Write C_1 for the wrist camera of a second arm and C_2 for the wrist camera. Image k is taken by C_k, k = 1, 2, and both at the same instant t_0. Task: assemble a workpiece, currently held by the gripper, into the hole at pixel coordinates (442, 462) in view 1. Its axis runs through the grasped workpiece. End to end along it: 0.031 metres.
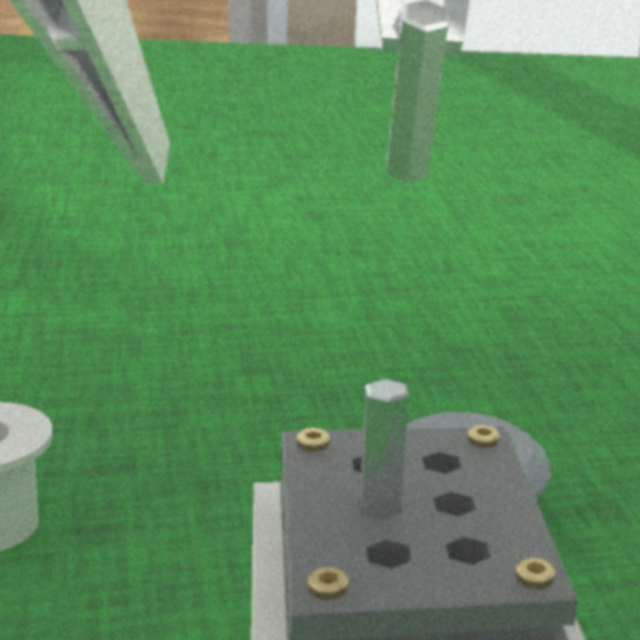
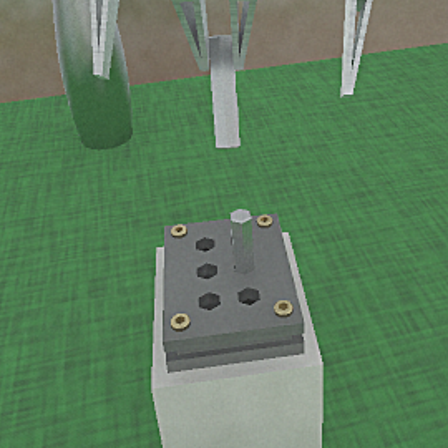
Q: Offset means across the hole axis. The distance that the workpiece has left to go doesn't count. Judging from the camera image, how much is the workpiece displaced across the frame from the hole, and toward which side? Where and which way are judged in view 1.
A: 10 mm toward the left
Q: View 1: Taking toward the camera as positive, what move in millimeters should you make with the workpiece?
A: -3 mm
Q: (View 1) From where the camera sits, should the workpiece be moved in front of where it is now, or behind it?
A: behind
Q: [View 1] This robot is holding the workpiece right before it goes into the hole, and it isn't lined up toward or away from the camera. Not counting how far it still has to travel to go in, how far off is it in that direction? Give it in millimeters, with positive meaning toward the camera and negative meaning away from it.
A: +3 mm
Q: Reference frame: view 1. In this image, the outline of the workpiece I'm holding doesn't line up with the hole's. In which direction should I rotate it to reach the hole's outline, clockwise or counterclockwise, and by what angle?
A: Counterclockwise, 6°.
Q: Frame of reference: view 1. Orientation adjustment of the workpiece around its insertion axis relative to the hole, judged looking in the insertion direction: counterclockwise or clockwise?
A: counterclockwise
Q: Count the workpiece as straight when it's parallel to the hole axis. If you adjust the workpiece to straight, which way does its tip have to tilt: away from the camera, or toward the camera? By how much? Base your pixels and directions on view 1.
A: Toward the camera, 28 degrees
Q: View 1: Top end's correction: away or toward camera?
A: away
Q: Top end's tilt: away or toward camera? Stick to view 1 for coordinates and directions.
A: toward
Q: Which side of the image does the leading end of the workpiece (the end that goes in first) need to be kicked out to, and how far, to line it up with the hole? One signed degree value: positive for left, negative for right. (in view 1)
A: -3°
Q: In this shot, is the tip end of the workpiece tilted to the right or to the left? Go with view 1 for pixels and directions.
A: It's tilted to the left.
